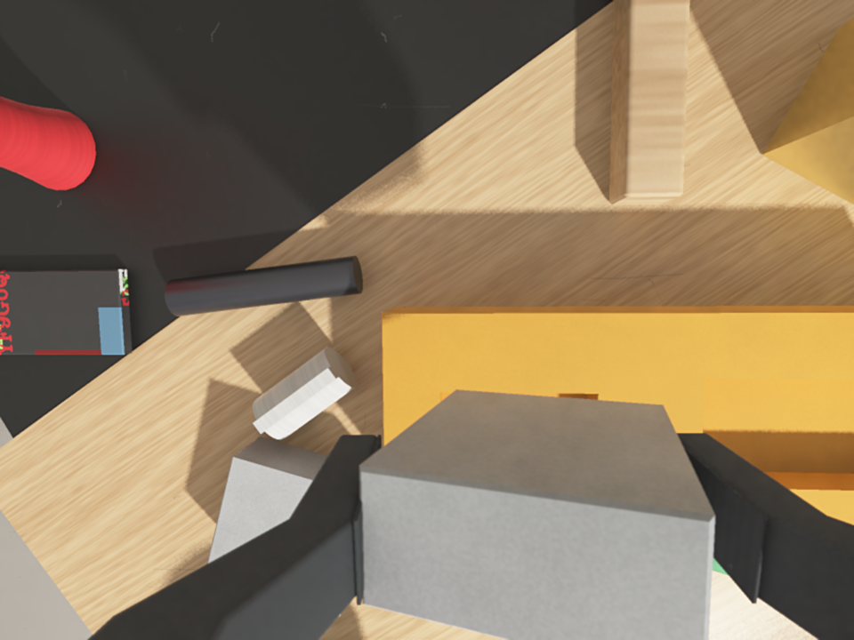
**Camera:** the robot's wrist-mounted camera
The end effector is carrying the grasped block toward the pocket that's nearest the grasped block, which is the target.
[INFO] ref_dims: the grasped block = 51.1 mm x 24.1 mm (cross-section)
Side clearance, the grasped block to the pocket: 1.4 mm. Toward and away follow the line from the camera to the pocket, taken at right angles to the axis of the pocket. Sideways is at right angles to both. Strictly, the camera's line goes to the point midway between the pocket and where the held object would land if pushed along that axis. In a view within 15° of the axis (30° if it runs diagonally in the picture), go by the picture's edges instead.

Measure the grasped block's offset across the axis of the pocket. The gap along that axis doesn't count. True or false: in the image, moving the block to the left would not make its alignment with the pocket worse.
True

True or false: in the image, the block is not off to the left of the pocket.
True

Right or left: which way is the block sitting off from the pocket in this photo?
right

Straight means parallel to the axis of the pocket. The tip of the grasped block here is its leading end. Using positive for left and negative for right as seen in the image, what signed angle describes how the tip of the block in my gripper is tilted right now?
-15°

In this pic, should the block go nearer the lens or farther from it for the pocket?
Farther

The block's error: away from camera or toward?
Toward the camera.
